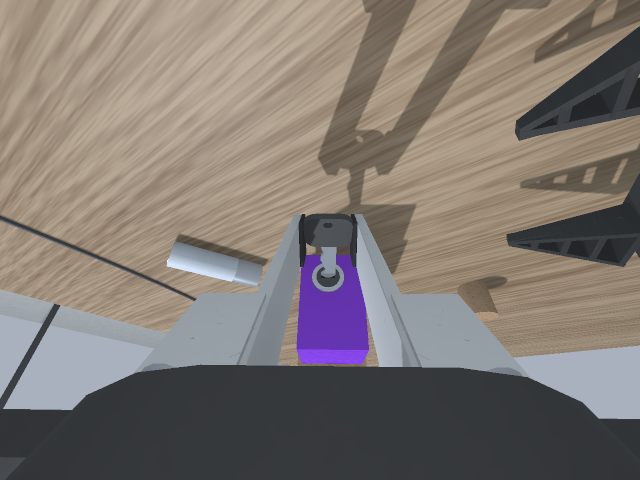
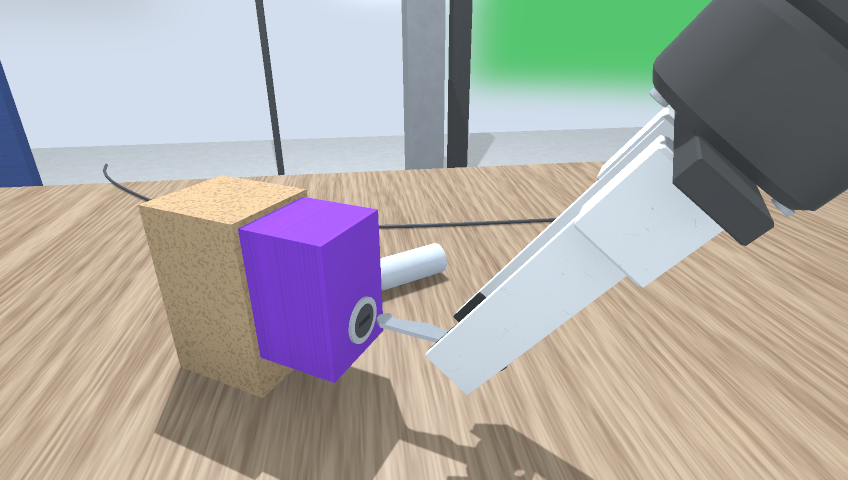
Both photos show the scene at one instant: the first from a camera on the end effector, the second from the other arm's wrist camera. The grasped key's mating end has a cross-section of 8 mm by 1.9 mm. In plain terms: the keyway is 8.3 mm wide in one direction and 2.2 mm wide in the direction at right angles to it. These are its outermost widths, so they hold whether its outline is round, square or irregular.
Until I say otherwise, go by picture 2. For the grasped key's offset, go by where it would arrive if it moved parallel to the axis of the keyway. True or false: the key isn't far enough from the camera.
True
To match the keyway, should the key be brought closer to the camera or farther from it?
Farther
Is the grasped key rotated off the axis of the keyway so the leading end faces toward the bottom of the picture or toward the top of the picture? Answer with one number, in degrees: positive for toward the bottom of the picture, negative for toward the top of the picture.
0
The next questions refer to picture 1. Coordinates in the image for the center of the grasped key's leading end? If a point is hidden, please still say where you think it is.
(328,275)
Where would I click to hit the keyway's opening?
(328,276)
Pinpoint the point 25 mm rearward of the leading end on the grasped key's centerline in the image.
(328,252)
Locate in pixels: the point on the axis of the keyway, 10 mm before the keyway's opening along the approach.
(328,268)
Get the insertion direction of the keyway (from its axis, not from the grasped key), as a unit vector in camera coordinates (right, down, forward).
[0.02, 0.56, 0.83]
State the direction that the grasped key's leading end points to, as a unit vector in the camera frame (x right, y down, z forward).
[0.02, 0.56, 0.83]
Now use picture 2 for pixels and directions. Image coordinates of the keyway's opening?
(364,320)
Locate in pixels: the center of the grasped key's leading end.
(378,318)
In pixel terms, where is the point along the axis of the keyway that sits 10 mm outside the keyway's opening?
(386,326)
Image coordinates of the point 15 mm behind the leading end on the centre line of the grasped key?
(412,327)
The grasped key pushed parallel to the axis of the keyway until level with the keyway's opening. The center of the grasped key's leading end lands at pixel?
(364,314)
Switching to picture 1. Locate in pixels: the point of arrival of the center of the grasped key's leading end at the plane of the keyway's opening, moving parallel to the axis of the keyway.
(328,280)
